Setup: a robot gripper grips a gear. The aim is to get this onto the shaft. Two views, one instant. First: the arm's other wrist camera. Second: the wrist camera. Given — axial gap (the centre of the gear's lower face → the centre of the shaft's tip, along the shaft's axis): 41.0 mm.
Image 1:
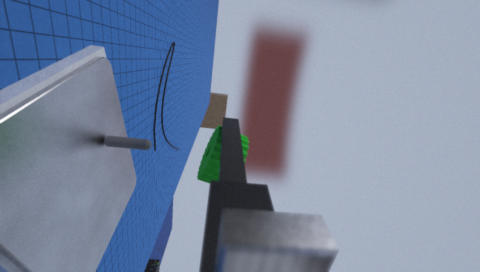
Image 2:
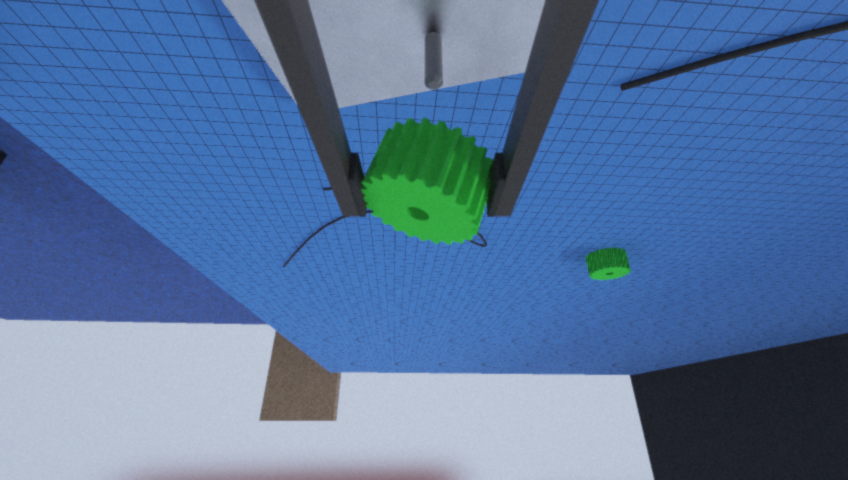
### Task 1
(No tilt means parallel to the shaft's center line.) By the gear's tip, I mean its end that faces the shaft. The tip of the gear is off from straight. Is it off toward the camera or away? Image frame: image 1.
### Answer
toward

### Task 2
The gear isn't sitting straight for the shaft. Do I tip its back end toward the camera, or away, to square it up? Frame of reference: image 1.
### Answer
Toward

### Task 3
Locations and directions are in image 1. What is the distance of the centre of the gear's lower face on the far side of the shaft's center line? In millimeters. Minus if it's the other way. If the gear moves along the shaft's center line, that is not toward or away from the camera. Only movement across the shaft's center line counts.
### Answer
-2.8

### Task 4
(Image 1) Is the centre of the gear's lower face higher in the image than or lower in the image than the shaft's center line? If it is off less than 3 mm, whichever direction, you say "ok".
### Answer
ok

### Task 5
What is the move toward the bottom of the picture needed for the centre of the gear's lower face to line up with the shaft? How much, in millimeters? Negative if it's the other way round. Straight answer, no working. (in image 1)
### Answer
-0.5

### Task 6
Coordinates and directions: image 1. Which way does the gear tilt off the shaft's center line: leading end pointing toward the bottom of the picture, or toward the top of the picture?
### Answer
Up

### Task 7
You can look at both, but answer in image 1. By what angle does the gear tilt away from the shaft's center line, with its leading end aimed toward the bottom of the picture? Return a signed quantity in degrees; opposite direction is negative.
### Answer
-15

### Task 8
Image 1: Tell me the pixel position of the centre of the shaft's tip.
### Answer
[150, 145]

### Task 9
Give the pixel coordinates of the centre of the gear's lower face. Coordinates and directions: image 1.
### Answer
[208, 151]

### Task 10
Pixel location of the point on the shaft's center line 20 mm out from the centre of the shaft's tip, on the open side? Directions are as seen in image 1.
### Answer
[179, 148]

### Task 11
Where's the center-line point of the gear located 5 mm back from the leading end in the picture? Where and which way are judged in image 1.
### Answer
[214, 154]

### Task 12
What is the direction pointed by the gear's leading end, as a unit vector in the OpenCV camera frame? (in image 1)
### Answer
[-0.89, -0.37, -0.25]

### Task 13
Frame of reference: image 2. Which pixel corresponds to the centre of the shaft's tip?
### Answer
[433, 85]

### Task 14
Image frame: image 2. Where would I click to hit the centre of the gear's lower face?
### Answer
[437, 161]

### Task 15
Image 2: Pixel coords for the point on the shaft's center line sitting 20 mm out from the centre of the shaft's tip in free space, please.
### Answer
[434, 122]

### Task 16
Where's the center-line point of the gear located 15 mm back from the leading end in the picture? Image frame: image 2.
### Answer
[424, 195]

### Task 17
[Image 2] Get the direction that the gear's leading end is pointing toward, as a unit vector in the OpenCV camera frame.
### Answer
[0.31, -0.86, 0.41]

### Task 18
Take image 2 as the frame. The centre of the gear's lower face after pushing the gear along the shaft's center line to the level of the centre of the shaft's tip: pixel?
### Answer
[436, 79]

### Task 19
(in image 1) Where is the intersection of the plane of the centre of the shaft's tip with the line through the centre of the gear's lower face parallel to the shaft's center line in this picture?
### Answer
[149, 145]

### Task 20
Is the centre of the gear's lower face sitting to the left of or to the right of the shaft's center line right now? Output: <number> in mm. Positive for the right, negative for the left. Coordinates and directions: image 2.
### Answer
1.0

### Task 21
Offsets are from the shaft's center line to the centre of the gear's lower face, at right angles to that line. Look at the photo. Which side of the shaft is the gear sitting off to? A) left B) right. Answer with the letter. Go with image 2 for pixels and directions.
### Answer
B
